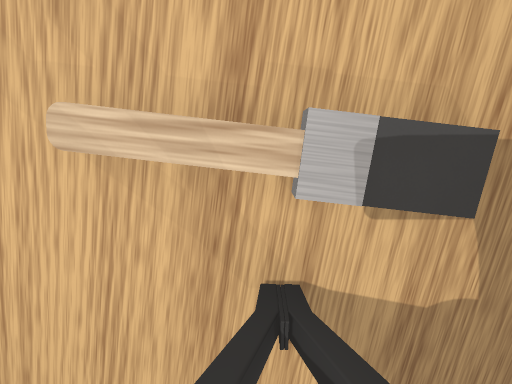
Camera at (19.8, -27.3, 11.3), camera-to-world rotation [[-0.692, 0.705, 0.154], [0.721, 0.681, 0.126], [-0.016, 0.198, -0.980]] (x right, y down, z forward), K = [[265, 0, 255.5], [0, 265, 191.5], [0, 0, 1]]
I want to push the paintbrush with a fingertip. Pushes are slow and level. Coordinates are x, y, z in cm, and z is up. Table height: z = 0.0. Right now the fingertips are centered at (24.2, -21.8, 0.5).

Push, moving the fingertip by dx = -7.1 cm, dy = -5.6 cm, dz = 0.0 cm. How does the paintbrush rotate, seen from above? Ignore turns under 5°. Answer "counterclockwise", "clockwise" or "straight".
counterclockwise

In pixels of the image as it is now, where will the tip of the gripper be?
(307, 84)
